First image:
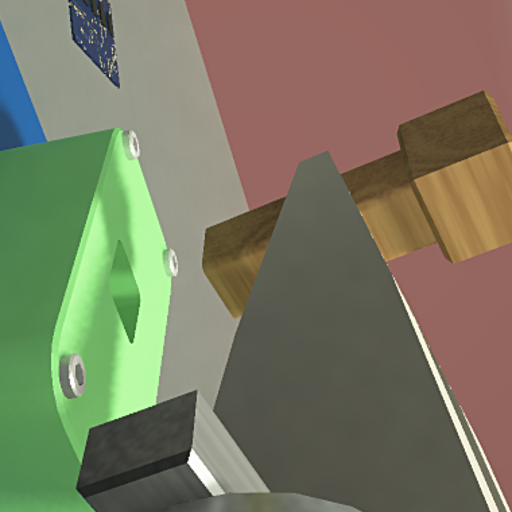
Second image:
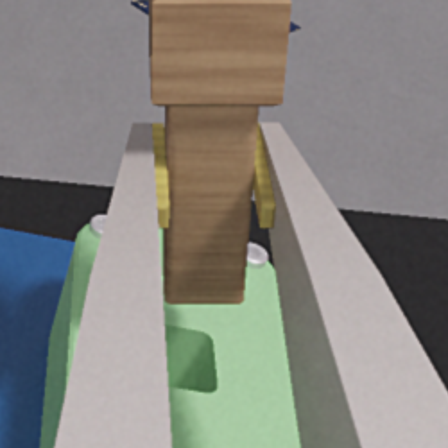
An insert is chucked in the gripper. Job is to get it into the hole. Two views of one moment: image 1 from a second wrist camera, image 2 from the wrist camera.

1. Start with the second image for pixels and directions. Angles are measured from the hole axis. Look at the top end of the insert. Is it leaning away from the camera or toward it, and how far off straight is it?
Toward the camera, 4.6 degrees
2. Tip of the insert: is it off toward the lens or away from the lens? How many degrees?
Away from the lens, 4.6°
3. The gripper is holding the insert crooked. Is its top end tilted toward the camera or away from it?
toward
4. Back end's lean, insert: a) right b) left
b
